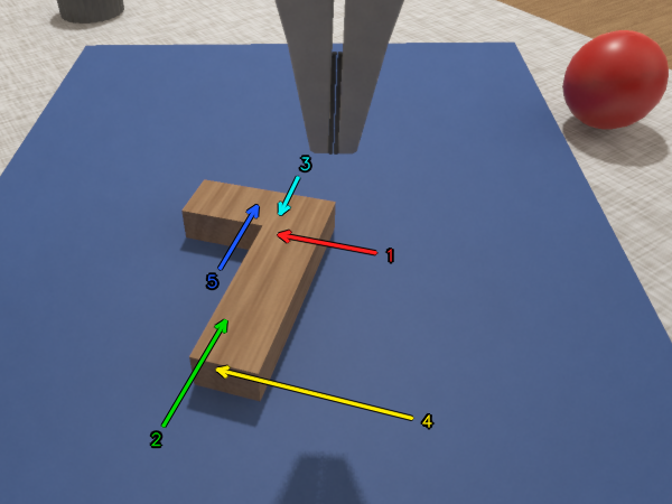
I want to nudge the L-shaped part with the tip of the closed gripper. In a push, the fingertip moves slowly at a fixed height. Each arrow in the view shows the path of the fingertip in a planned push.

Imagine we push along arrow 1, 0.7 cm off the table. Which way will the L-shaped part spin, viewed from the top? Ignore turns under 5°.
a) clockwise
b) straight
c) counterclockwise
c
